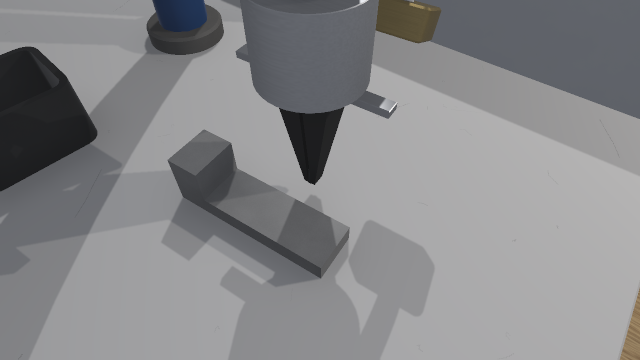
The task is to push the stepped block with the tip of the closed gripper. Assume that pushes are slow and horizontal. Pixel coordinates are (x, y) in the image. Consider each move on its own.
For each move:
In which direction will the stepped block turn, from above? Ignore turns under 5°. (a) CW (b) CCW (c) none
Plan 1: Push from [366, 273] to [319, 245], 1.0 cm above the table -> c
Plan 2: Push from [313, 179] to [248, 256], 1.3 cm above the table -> a
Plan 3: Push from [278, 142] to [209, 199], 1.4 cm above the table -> b
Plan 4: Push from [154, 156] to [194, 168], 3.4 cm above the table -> c
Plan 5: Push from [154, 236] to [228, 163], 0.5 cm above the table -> a
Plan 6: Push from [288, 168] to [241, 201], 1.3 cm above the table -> c
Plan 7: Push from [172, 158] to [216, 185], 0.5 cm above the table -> c
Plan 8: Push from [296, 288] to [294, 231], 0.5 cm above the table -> b
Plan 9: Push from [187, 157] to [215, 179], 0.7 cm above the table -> c
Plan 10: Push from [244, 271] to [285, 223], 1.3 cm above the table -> b
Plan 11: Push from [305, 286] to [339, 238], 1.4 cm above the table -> b
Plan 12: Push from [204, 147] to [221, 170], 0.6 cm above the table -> c
